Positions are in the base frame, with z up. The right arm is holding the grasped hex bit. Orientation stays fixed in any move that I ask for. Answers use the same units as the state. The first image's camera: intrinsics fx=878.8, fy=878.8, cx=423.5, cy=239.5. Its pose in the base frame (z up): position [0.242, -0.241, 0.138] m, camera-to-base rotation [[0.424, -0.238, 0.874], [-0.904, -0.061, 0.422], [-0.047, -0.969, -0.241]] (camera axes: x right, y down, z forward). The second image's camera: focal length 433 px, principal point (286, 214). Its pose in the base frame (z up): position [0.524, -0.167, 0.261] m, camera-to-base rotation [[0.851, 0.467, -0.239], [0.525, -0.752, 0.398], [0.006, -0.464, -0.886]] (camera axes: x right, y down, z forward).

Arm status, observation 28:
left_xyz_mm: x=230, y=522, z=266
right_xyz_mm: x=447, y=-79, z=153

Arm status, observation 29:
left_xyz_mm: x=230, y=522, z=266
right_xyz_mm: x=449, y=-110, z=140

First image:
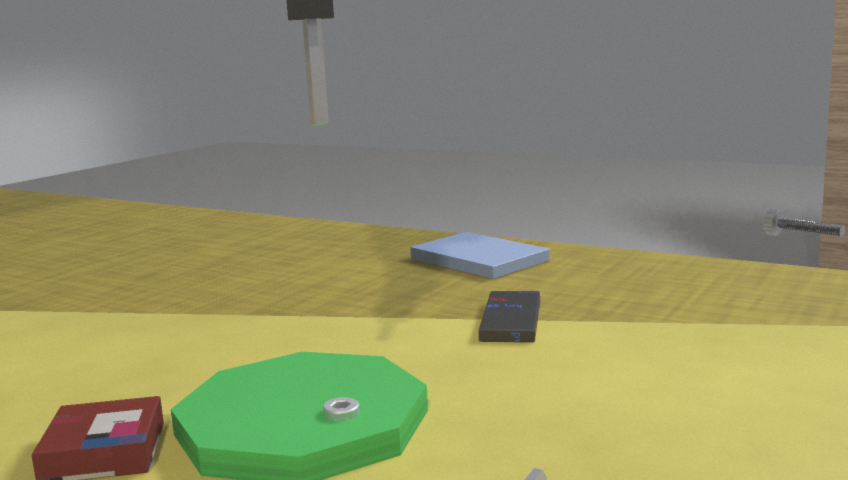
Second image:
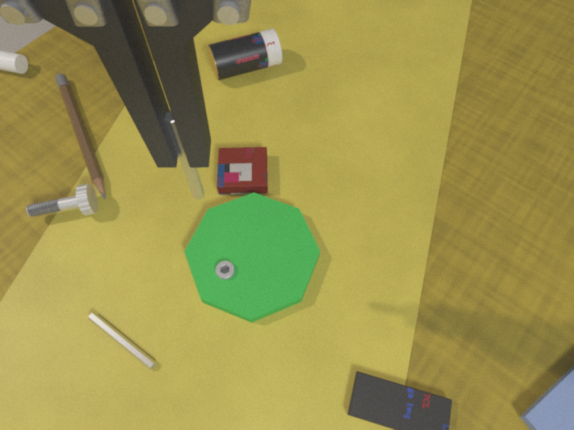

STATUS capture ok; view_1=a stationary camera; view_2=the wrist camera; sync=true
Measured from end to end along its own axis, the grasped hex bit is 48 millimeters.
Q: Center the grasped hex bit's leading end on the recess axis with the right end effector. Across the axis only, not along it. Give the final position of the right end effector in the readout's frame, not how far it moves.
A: x=449, y=-110, z=140
